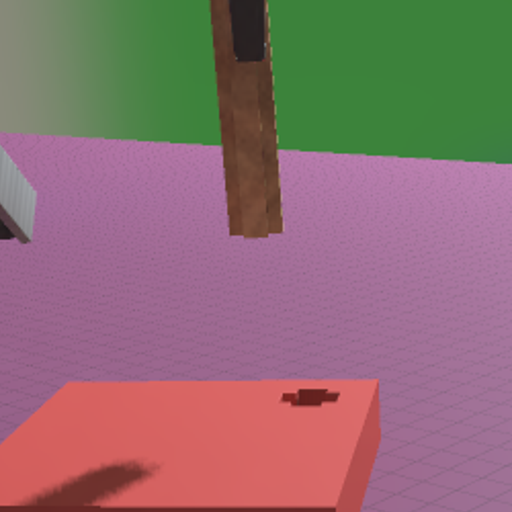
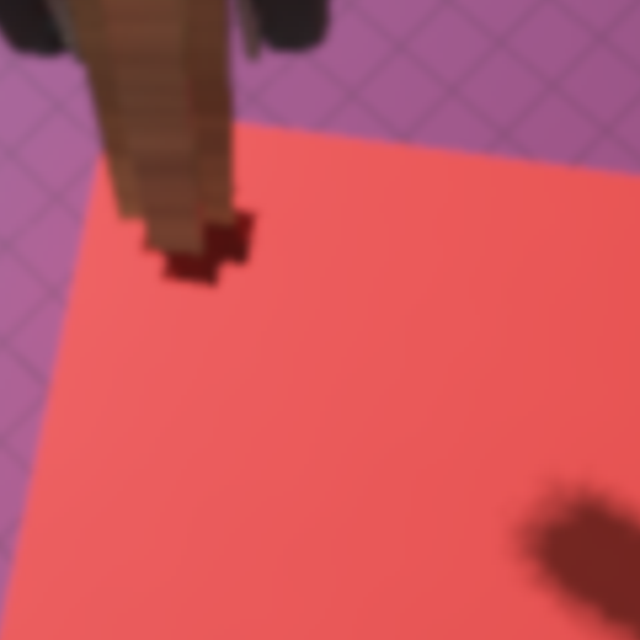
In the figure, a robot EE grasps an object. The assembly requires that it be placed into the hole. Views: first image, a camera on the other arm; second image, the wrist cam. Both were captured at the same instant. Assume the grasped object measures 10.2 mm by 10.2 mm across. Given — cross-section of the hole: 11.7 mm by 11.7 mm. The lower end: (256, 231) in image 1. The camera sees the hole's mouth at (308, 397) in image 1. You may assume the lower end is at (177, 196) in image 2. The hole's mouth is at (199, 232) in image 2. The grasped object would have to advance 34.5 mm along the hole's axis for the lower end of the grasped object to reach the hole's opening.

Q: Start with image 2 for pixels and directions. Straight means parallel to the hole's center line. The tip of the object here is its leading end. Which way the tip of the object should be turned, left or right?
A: It should be turned to the right.

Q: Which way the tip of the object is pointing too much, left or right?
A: It points too much to the left.

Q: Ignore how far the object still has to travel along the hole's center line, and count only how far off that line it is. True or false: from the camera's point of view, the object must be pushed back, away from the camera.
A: True

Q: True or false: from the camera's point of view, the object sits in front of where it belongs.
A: True

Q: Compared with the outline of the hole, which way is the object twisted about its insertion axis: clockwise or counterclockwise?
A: It's twisted counterclockwise.

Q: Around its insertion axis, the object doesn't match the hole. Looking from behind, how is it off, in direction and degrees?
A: Counter-clockwise by 8.6°

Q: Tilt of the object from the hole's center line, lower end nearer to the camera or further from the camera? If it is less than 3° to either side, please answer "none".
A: none

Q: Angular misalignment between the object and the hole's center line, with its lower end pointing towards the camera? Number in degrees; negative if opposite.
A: -2.0

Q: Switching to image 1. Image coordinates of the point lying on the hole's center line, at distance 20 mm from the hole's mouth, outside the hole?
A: (303, 300)

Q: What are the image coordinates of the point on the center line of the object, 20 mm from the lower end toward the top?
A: (248, 126)

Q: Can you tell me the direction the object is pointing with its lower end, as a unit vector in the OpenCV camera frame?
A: [0.05, 0.92, 0.38]

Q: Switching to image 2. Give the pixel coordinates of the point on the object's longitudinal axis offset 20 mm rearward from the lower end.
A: (166, 112)

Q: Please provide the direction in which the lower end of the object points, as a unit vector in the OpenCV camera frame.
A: [0.04, 0.27, 0.96]

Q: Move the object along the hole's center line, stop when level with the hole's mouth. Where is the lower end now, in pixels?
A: (215, 305)

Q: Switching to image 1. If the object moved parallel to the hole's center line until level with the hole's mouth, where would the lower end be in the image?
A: (267, 402)
